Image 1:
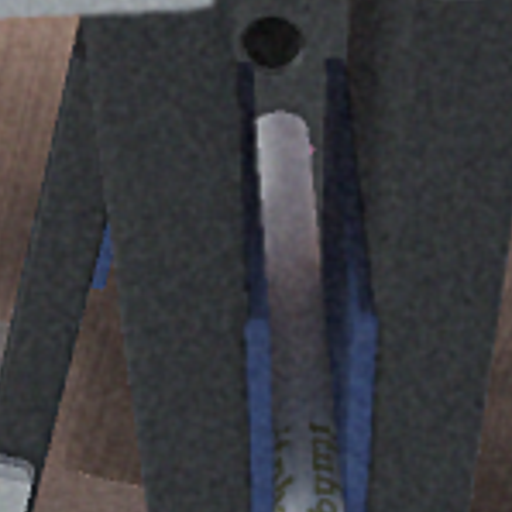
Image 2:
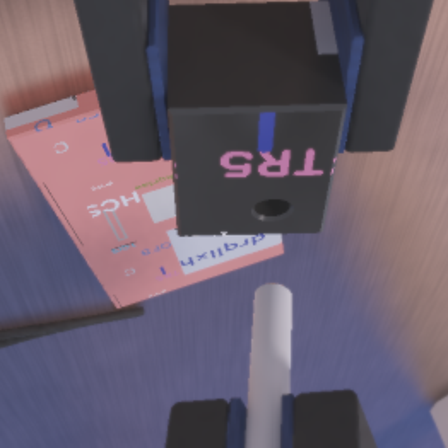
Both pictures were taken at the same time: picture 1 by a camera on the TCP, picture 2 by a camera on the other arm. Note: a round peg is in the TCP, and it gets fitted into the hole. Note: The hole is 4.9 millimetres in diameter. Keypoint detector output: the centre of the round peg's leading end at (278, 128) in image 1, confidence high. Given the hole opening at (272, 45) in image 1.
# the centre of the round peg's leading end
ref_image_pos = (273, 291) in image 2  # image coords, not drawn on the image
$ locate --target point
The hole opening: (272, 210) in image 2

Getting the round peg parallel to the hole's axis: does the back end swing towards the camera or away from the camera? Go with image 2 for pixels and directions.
away
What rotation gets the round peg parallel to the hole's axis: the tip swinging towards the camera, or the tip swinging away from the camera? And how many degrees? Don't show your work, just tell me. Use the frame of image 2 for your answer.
11 deg towards
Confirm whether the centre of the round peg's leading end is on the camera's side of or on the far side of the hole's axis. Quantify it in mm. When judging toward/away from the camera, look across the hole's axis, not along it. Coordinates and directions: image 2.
1 mm to the camera's side
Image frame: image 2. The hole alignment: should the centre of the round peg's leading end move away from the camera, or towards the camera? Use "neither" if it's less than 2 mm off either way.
neither
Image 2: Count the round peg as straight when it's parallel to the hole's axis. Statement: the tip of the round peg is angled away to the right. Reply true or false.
true
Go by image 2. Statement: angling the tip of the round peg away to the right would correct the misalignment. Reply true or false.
false
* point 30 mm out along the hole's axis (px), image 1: (265, 251)
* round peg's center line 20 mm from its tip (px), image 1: (293, 322)
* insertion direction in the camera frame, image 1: [0.05, -0.61, 0.79]
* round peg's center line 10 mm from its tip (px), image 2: (270, 364)
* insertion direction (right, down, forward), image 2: [-0.02, -0.73, 0.68]
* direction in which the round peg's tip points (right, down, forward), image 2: [0.11, -0.59, 0.80]
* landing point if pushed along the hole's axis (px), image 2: (266, 208)
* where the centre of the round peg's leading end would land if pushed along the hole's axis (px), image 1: (280, 54)
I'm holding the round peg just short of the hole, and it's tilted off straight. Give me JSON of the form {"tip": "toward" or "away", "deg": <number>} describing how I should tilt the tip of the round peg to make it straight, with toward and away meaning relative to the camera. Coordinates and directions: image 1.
{"tip": "away", "deg": 12}
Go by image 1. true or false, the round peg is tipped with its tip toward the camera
true
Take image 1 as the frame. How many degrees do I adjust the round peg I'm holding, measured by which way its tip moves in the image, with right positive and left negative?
4°
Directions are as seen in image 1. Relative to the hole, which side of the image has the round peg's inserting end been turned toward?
Left
